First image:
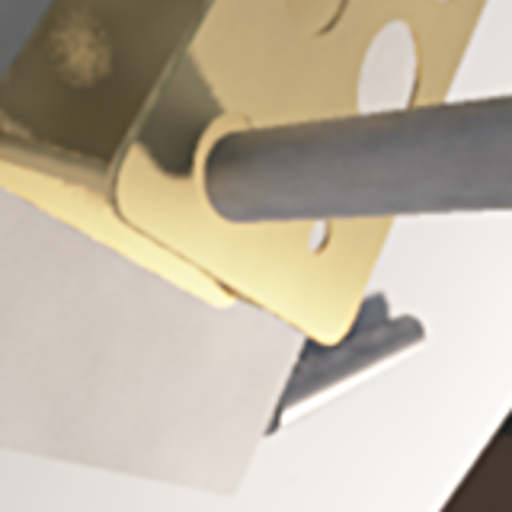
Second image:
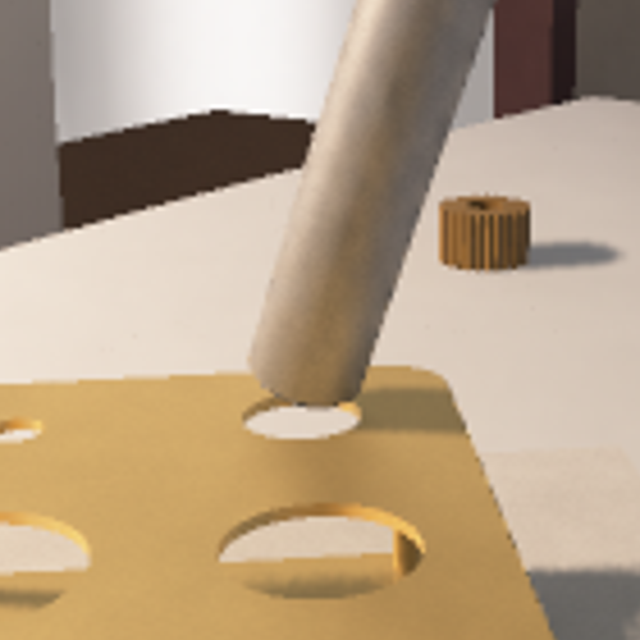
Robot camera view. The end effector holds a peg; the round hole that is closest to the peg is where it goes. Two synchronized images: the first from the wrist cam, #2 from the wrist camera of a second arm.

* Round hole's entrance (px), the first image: (227, 157)
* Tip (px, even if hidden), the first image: (233, 177)
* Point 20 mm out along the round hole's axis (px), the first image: (320, 182)
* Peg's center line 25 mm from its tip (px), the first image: (340, 167)
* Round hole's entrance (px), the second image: (301, 415)
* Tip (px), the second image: (301, 383)
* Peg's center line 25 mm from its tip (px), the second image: (352, 222)
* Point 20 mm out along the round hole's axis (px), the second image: (297, 274)
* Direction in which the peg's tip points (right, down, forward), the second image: [-0.33, 0.83, 0.45]
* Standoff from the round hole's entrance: 3 mm
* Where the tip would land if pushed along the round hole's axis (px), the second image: (302, 406)
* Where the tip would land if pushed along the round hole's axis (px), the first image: (218, 173)

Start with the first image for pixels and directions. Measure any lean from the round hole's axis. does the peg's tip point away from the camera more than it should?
yes

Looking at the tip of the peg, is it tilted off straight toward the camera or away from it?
Away

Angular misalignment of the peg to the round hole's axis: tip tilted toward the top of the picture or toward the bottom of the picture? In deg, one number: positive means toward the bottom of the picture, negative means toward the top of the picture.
14

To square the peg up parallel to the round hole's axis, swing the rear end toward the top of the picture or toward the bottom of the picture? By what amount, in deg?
14 degrees down

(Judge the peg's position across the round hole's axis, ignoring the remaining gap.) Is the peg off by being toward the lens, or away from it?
Toward the lens, 1 mm.
